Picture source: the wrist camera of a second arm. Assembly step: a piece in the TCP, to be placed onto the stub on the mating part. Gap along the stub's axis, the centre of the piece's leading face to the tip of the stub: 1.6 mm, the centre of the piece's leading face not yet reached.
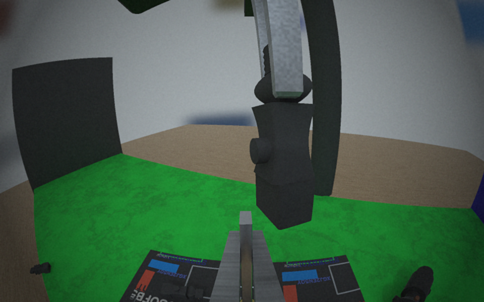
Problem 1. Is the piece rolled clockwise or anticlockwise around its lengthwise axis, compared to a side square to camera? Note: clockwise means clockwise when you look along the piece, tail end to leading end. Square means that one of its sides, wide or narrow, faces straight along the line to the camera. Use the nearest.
Anticlockwise
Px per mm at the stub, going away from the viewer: 1.3
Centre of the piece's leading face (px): x=281, y=212
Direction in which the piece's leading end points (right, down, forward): [0.04, 0.99, 0.16]
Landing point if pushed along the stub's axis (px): x=281, y=217
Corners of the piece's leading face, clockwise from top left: x=255, y=205, x=283, y=199, x=312, y=221, x=278, y=231
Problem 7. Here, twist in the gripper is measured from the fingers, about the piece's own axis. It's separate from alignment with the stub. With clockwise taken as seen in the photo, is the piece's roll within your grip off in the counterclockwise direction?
Yes
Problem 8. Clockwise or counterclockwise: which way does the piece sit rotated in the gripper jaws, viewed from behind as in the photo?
Counterclockwise
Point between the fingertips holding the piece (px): x=279, y=101
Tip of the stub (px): x=245, y=217
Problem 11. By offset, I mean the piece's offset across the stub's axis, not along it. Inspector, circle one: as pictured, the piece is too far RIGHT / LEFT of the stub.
Right
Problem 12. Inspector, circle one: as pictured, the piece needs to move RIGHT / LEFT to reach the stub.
Left
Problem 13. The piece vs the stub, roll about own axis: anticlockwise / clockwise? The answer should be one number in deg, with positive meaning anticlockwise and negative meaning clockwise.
+17
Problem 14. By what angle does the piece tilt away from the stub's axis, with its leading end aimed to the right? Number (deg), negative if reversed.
+1
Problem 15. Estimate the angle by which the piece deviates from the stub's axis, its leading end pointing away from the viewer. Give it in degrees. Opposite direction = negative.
+6
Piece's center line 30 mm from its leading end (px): x=282, y=117
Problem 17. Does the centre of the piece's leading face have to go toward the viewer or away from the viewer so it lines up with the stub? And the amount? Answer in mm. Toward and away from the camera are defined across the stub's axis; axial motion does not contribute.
0 mm
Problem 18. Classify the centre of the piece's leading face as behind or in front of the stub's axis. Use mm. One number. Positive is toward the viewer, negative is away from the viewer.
0
